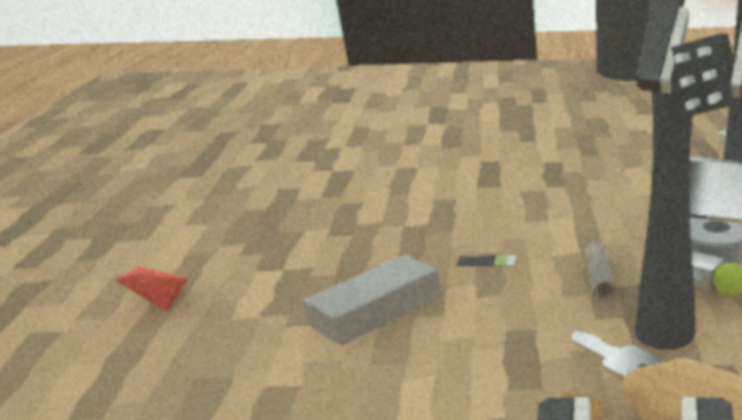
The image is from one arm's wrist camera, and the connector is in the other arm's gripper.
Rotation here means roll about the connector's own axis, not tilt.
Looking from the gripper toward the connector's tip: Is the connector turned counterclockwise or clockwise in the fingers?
clockwise
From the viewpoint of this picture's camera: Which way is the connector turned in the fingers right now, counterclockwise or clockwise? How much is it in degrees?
counterclockwise, 18°
